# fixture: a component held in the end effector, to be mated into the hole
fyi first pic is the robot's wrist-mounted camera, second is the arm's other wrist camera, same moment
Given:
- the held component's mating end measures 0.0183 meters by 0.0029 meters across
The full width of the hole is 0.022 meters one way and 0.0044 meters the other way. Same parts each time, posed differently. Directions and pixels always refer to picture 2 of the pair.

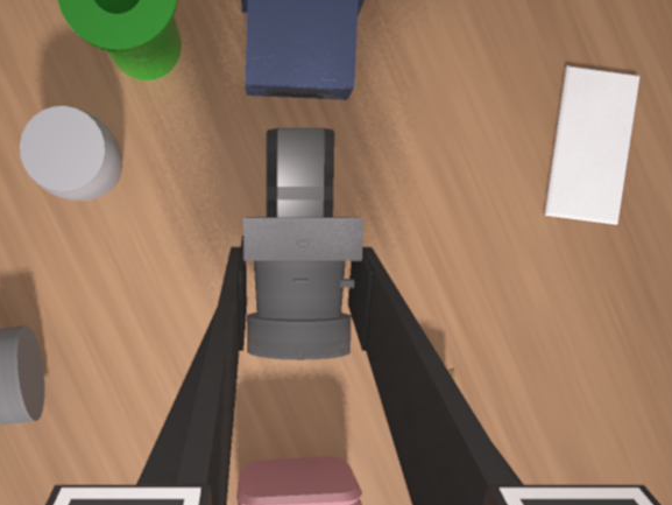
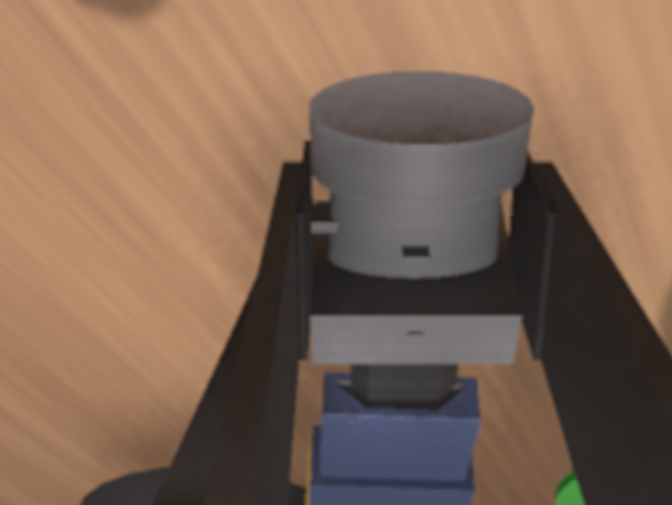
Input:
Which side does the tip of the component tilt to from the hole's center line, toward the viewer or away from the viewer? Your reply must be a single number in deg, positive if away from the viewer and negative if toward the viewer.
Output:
-6
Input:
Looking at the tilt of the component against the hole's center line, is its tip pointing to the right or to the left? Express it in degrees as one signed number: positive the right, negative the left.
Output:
+3
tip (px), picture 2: (403, 393)

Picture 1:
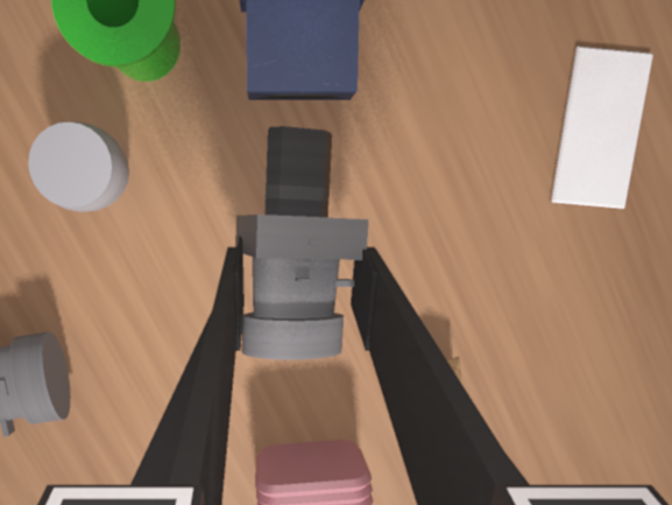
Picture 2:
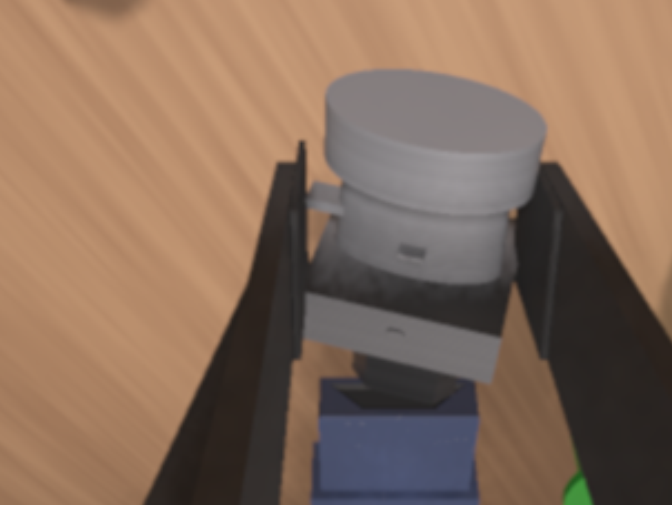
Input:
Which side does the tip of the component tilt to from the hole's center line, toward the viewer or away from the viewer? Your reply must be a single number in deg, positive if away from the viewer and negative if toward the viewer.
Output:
+1
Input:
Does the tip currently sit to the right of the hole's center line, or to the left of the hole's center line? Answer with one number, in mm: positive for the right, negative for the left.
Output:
+0.3
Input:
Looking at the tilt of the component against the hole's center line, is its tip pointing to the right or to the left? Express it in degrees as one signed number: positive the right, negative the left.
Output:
-2
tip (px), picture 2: (400, 389)

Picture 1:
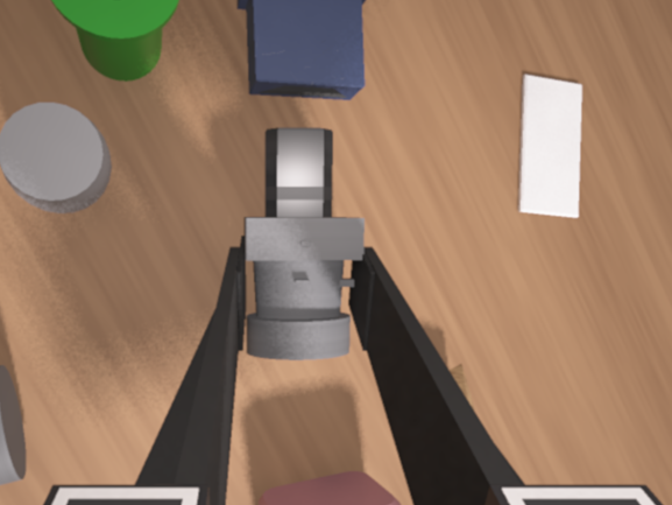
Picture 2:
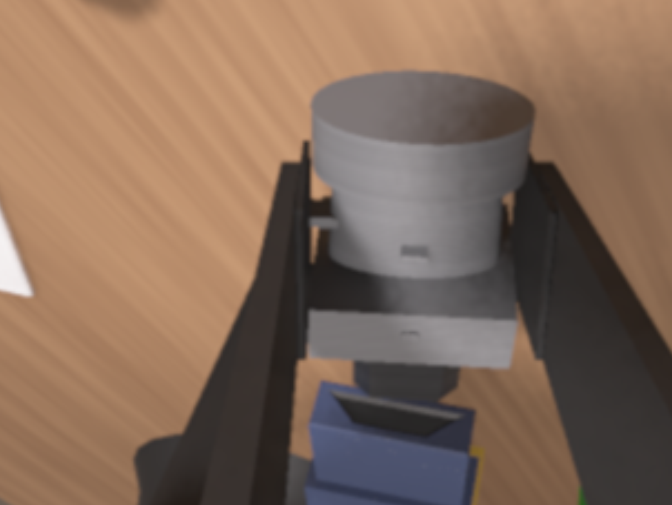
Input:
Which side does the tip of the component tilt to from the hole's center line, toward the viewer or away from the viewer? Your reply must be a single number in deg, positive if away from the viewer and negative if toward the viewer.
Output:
-9
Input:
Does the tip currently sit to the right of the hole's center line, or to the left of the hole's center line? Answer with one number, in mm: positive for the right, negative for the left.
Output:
+2.1
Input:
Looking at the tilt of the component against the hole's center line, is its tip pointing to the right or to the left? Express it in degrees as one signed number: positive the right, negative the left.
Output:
-2
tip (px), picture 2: (404, 393)

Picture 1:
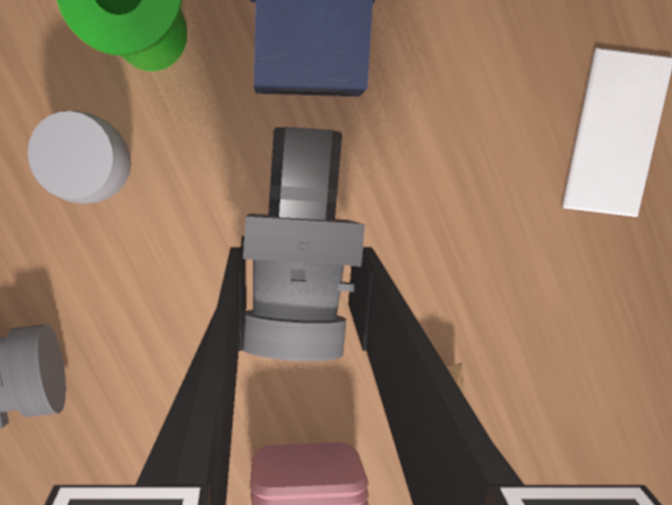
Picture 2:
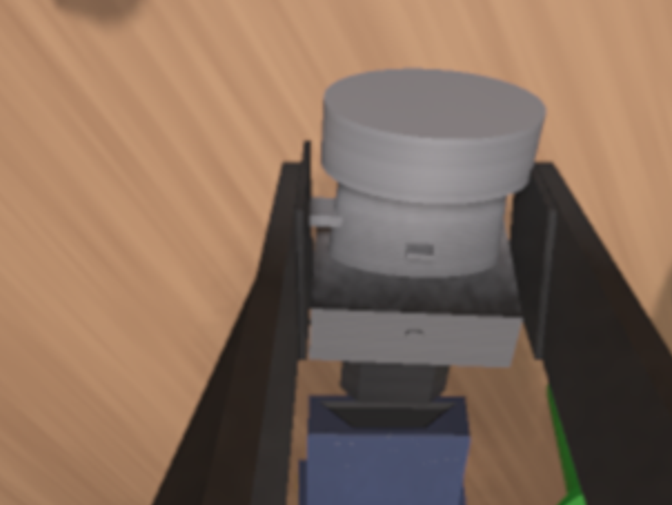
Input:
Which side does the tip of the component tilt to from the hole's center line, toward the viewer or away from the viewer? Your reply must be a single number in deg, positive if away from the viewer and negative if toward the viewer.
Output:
-1
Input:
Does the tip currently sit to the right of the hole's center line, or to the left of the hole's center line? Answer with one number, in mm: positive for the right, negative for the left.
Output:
+0.5
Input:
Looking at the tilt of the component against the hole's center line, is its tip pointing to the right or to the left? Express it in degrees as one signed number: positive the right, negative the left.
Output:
-2
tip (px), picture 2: (392, 398)

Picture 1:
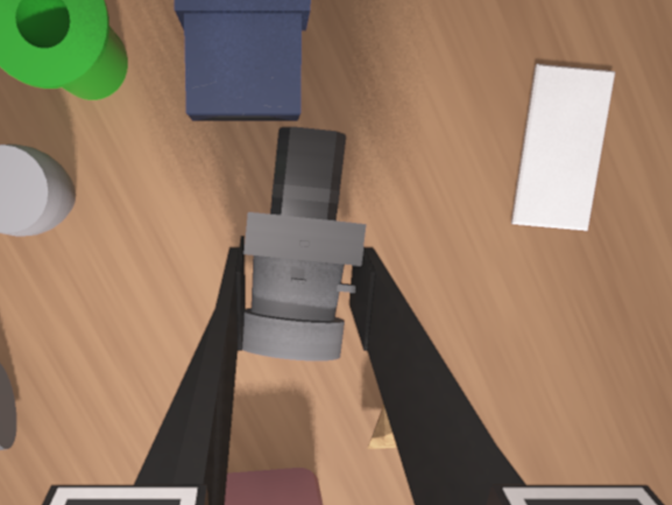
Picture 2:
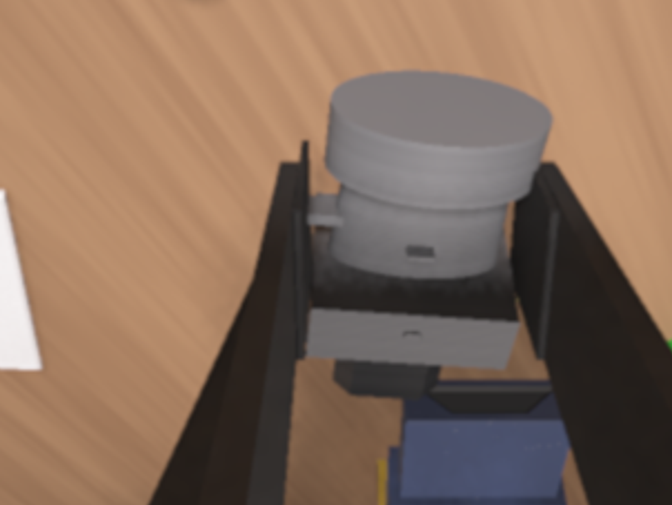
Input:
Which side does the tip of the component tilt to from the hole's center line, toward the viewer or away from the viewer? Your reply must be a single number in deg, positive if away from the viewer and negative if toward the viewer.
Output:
-1
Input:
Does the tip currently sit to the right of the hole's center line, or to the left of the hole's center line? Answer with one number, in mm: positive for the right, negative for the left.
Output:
-17.9
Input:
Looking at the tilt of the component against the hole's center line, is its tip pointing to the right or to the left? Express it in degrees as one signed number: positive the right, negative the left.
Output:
-6
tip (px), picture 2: (384, 391)
